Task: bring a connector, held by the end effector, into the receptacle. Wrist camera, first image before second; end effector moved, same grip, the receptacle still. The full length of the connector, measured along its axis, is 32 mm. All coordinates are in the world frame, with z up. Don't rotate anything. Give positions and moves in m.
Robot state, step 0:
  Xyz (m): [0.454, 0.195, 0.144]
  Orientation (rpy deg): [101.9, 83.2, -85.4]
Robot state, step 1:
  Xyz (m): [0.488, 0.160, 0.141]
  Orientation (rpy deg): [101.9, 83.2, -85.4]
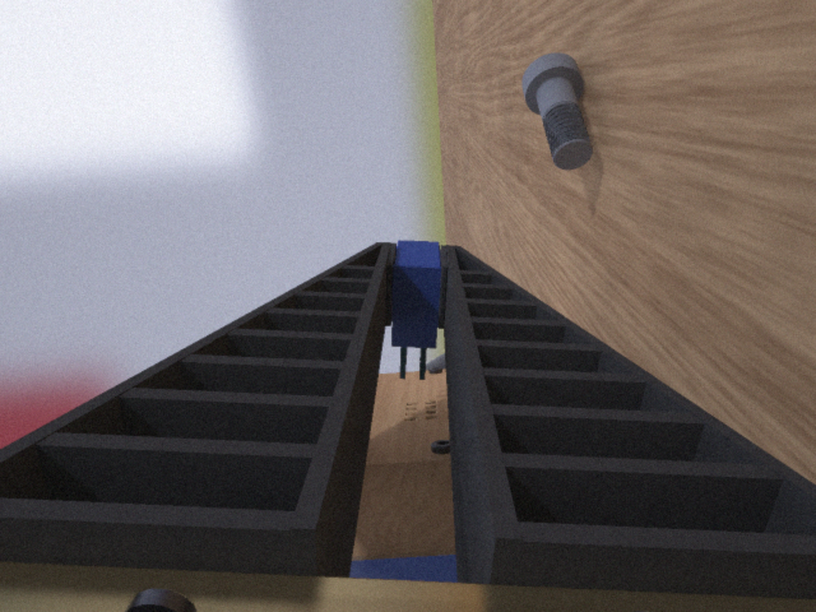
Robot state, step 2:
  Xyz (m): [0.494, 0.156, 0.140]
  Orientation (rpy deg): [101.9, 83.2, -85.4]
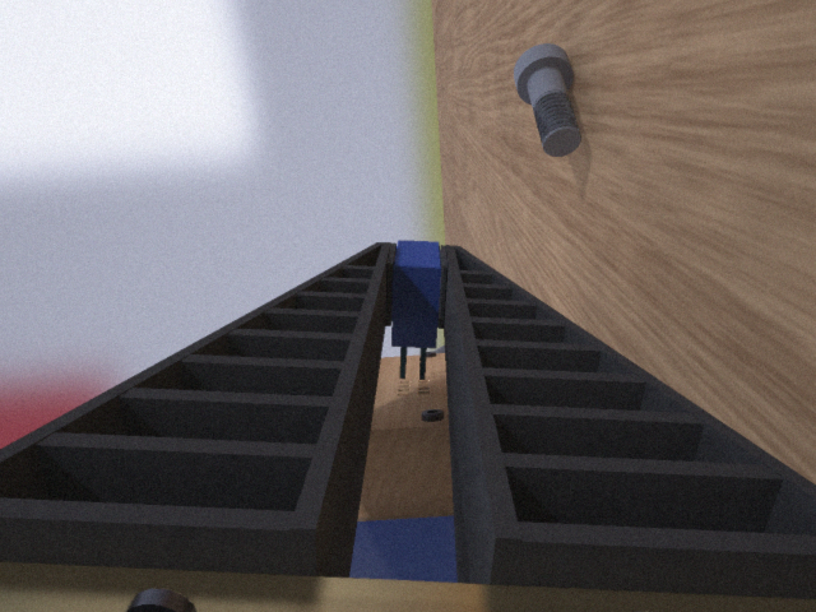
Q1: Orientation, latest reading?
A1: [101.9, 83.2, -85.4]
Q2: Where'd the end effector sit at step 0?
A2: [0.454, 0.195, 0.144]
